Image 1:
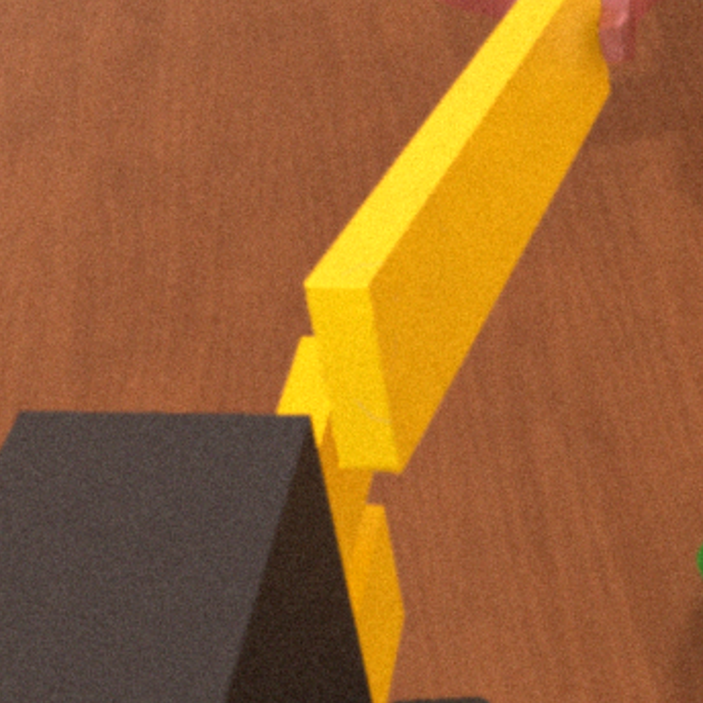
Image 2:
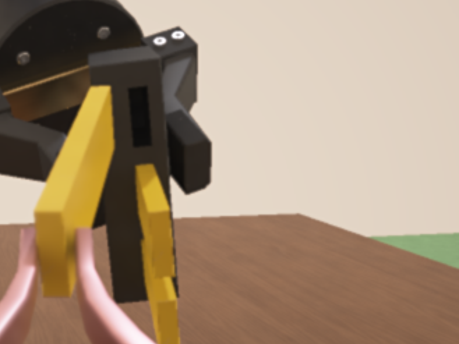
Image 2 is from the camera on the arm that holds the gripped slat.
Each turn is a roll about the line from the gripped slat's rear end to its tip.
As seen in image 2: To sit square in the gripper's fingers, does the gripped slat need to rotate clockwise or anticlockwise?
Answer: clockwise
